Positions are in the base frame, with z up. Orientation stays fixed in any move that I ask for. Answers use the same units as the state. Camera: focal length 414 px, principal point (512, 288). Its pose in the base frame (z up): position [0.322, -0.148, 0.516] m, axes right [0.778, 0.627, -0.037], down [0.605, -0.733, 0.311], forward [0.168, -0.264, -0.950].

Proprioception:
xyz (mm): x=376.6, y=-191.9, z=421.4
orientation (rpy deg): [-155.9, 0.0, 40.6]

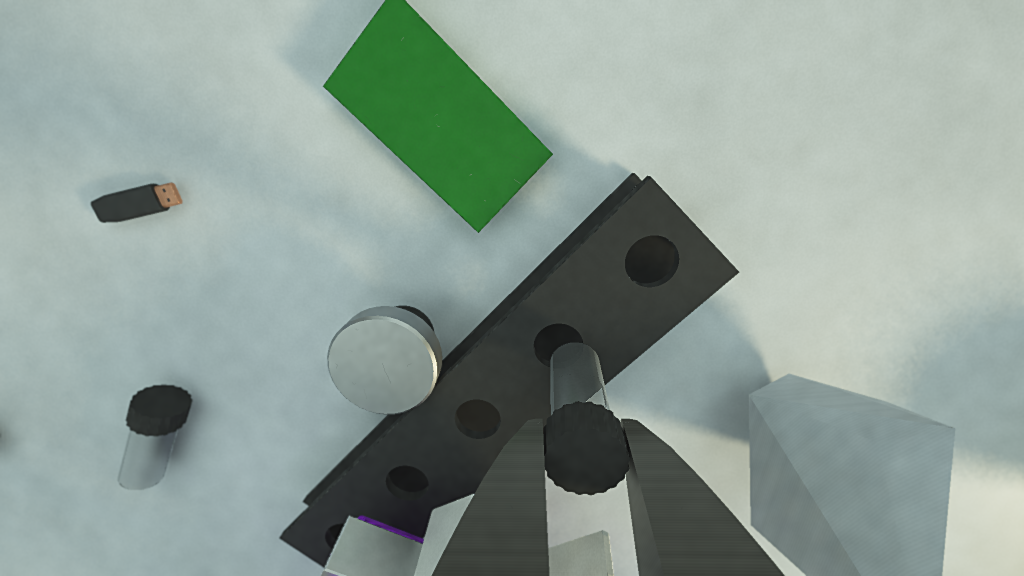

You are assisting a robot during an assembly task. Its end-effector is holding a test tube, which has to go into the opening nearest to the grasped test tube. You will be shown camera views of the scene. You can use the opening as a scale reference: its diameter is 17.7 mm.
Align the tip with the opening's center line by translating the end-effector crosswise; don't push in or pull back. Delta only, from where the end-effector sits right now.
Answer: x=-5.9, y=-1.0, z=0.0
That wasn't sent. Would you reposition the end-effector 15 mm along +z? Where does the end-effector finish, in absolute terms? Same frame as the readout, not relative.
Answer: x=376.6, y=-191.9, z=436.4
